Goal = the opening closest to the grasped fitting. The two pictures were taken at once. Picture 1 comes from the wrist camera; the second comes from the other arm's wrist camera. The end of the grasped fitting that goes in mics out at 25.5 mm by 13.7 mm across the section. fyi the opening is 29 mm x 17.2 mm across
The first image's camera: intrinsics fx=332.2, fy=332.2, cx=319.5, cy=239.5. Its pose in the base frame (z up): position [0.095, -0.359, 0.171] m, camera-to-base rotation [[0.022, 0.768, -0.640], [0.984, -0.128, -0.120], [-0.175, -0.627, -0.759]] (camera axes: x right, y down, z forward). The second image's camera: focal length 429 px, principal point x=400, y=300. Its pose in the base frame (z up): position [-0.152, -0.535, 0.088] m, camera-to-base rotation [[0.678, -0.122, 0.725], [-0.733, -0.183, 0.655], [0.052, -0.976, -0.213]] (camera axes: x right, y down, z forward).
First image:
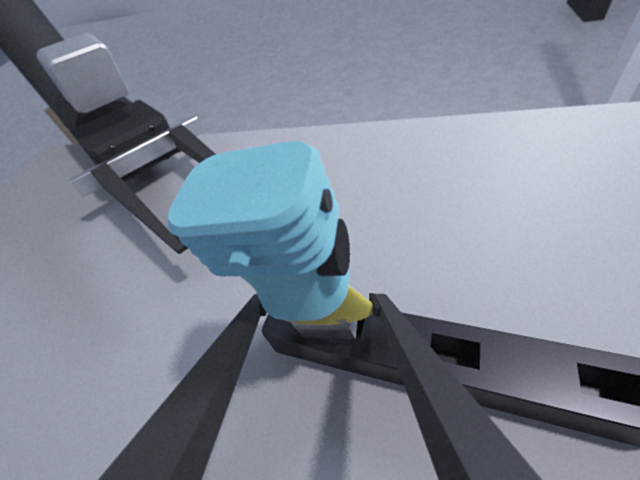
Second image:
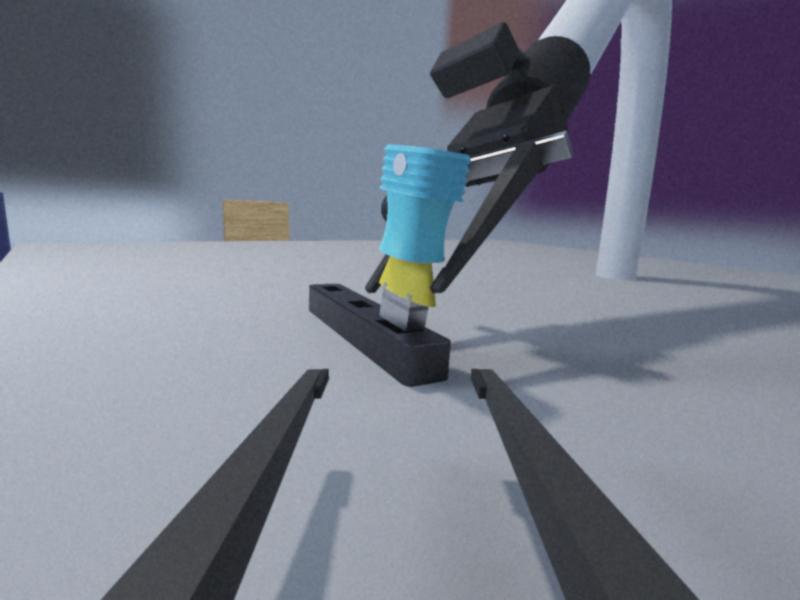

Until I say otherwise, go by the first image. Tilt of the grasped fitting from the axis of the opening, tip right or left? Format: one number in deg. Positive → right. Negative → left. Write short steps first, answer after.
Tip at x=331, y=325
50 mm back along its center line: x=295, y=268
If it were straight, that would be at x=311, y=266
The difference has a component of 16.0 px left
At about 2.72 px/mm, that's 16.0 / 2.72 = 5.9 mm
Its top leans asin(5.9 / 50) = 7° that way, so its tip points right
So: 7
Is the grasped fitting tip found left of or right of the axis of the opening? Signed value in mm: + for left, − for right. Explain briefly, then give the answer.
Tip at x=331, y=325, opening at x=333, y=324
Gap along the axis ≈ 1.7 mm
Pushed straight in, it lands at x=331, y=327
Its miss has a component of 2.0 px left
Scale that way ≈ 2.06 px/mm
Offset = 2.0 / 2.06 = 1.0 mm
So: 1.0
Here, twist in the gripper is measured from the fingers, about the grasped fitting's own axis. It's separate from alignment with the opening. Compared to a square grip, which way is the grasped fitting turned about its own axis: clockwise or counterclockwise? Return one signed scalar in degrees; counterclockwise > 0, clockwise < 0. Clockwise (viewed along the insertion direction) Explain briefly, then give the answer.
Across its tip, its midline runs from x=307, y=325 to x=355, y=325
Square in the fingers, that would run from x=307, y=328 to x=355, y=322
So it's rolled about 9° clockwise
So: -9
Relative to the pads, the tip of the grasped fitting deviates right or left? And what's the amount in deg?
17 degrees right
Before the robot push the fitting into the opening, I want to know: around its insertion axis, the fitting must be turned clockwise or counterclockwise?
Clockwise
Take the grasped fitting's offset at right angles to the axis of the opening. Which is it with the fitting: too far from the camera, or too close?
Too close to the camera, 1.2 mm.
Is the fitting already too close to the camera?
Yes
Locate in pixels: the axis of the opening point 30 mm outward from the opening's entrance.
x=322, y=293
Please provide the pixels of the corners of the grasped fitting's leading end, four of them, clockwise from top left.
x=309, y=312, x=357, y=313, x=354, y=339, x=305, y=337
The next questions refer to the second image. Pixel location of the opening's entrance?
x=398, y=325
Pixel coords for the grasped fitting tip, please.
x=401, y=322
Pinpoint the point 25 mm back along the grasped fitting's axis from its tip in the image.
x=407, y=280
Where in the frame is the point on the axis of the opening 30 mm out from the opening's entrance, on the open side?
x=401, y=273
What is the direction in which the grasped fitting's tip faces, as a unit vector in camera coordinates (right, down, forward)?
[-0.14, 0.95, 0.29]
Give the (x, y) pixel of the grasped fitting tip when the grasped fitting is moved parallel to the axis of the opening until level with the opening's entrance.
x=401, y=325
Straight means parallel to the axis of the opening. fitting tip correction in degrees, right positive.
5
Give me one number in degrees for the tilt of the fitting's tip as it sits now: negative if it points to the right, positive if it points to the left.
+5°
